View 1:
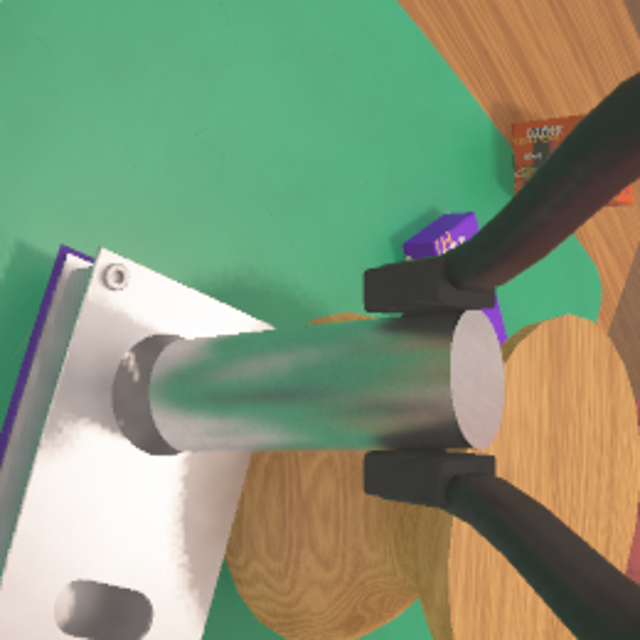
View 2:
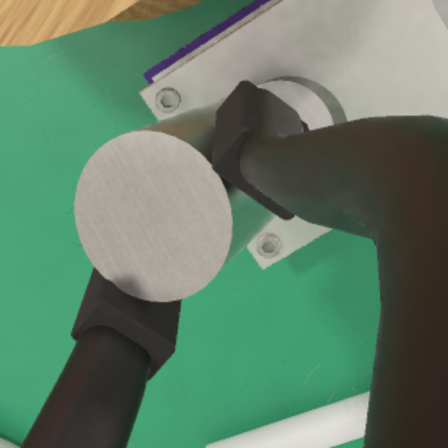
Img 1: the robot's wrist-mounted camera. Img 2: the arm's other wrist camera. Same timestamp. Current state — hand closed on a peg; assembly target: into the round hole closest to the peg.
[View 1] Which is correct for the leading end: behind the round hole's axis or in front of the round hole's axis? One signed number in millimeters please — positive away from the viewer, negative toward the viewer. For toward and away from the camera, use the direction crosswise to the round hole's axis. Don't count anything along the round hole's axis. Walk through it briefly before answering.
View 1: leading end at (188, 395), round hole at (166, 395)
View 2: leading end at (281, 134), round hole at (290, 132)
Let g be the gap along the axis, d the offset away from view 1's camera, and s the offset downward in view 1
s ≈ -0.3 mm
In view 1 it looks 5.1 mm out along the axis: 0.53 g + 0.85 d = 5.1
In view 2 it looks 0.4 mm out along the axis: 0.29 g - 0.62 d - 0.73 s = 0.4
Solving: g = 5.8 mm, d = 2.4 mm
Answer: +2.4

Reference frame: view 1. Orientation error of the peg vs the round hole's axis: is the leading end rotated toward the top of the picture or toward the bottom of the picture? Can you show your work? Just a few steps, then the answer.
Leading end at (188, 395)
50 mm back along its center line: (379, 384)
If it were straight, that would be at (336, 405)
The difference has a component of 25.0 px toward the top of the picture
At about 5.22 px/mm, that's 25.0 / 5.22 = 4.8 mm
Its back end leans asin(4.8 / 50) = 6° that way, so its leading end points toward the bottom of the picture
Answer: down

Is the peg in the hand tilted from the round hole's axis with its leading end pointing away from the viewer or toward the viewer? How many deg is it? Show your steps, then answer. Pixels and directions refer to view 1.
If it were straight, the peg would be seen about 33° from end-on
It's seen about 48° from end-on
Its back end leans 48 - 33 = 15° away from the viewer, so its leading end points toward the viewer
Answer: 15° toward
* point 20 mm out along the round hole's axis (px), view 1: (215, 398)
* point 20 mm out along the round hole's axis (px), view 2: (289, 158)
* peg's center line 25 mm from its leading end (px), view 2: (249, 154)
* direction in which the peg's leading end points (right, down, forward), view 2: [0.30, -0.08, 0.95]
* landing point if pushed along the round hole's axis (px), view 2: (282, 127)
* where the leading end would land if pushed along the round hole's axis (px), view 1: (175, 394)
